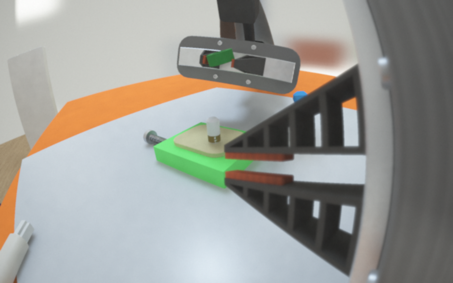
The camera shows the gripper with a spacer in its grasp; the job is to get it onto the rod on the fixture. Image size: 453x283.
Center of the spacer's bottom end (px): [222, 62]
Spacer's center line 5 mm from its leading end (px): [220, 56]
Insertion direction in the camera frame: [0.06, 0.90, 0.44]
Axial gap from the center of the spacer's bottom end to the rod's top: 41 mm
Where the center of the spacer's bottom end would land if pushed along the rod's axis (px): [225, 112]
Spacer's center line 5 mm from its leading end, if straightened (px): [221, 56]
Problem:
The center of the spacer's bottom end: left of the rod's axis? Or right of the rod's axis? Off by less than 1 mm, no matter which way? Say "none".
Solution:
Right
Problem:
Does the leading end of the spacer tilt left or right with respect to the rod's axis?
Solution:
Right
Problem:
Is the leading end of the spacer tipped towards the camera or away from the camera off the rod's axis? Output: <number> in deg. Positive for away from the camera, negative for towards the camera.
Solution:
2.0
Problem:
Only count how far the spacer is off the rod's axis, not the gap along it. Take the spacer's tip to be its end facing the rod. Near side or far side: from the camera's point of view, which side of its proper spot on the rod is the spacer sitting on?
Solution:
Far side
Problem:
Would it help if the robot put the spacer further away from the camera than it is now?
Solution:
No
